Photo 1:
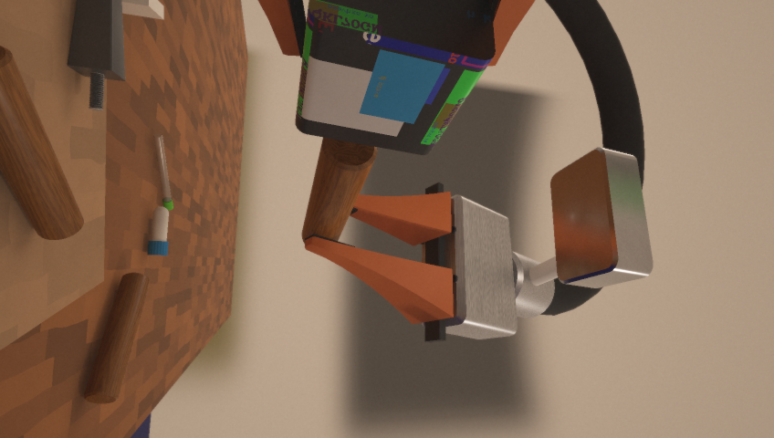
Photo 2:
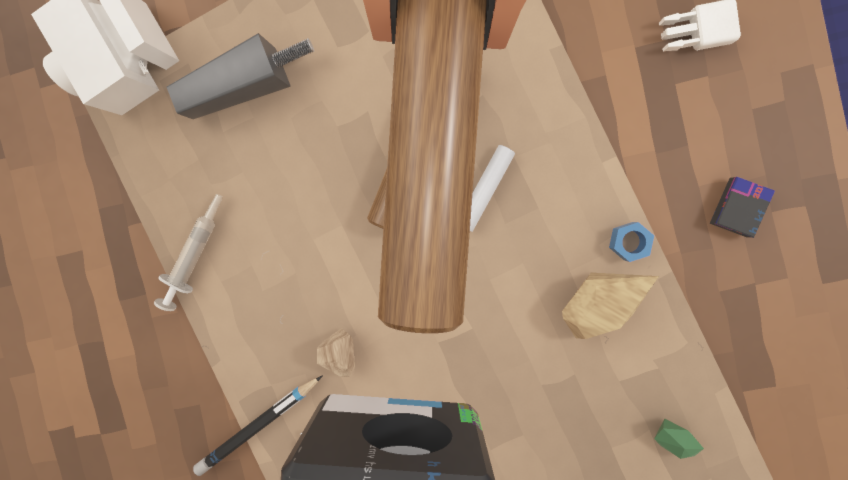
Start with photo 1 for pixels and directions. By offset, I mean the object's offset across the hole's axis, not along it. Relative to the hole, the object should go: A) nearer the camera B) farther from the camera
B
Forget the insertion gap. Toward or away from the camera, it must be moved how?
Away from the camera
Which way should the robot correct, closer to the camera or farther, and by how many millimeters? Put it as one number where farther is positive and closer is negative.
+1.8 mm
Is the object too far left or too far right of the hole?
left
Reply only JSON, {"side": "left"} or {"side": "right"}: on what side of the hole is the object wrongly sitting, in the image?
{"side": "left"}
